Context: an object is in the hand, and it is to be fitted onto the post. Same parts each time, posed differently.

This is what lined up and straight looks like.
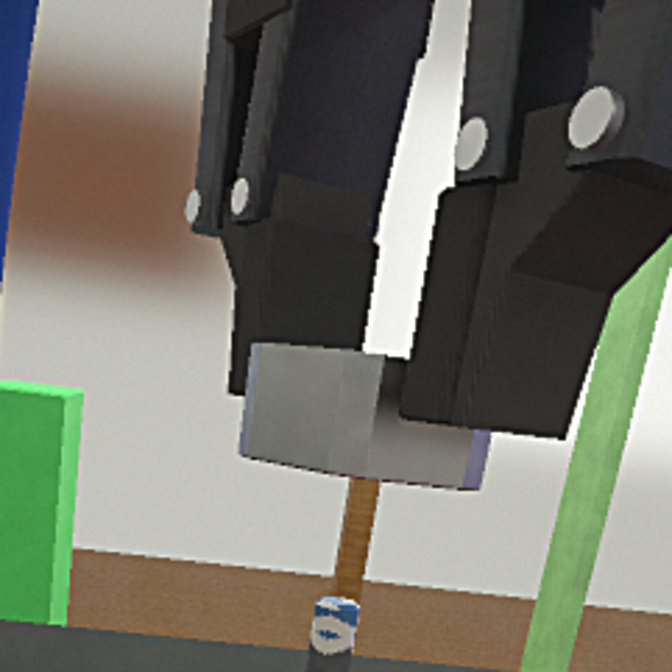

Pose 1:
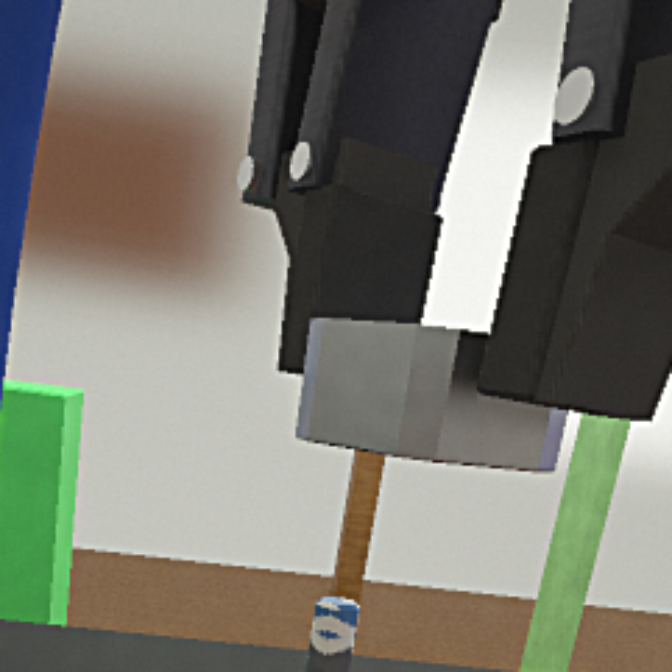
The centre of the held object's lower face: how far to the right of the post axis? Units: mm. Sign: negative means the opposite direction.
7.7
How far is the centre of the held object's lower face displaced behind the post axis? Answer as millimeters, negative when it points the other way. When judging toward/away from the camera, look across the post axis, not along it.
-4.3
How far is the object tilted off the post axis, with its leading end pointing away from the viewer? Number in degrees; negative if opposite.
1

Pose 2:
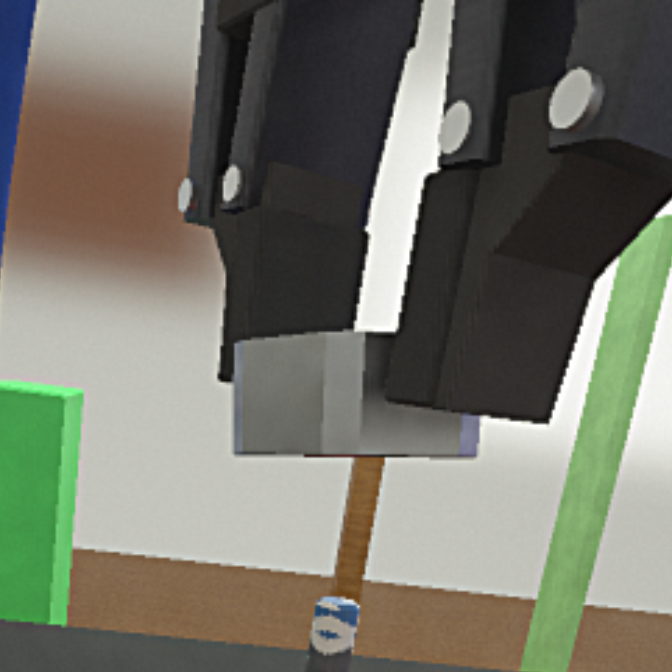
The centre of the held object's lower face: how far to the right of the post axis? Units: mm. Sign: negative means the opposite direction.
-0.9
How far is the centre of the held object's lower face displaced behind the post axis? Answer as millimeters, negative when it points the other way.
0.9
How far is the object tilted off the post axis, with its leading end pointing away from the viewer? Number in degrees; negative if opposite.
-3

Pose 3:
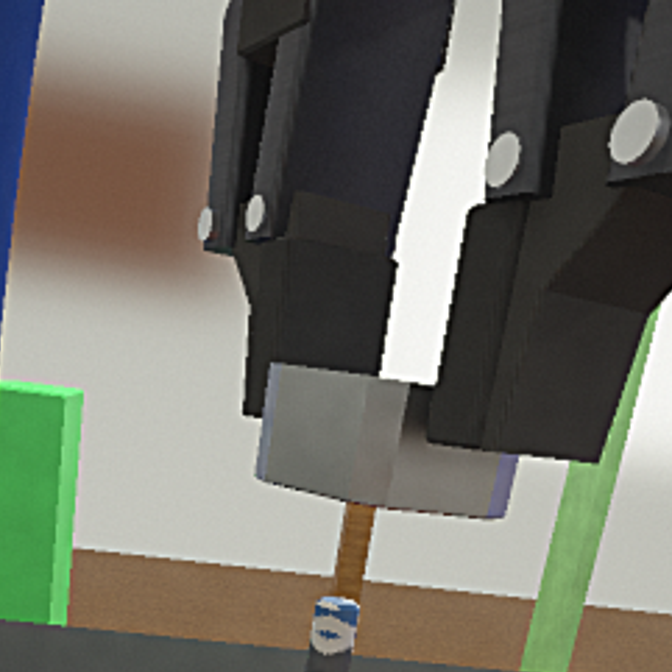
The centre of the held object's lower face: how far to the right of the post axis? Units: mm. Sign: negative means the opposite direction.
3.1
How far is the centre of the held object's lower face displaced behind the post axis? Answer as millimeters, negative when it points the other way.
-4.2
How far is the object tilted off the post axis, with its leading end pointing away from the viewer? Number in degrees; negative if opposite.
1

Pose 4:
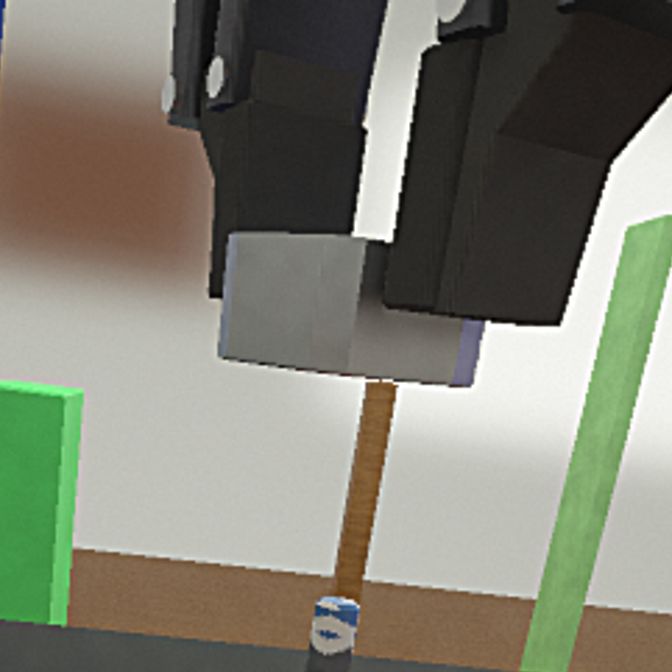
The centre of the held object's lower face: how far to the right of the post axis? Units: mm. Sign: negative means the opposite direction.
-3.9
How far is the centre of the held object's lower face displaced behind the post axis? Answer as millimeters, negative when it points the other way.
-3.1
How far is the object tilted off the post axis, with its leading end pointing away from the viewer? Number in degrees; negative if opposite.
3

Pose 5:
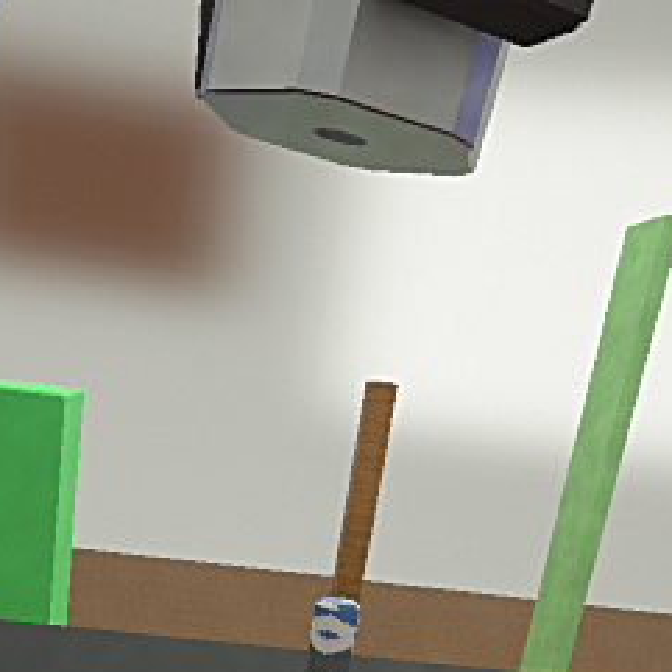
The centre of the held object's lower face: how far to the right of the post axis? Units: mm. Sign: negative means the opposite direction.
-9.3
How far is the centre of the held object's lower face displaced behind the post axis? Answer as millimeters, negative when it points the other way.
-6.0
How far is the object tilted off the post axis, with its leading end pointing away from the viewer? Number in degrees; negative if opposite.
2
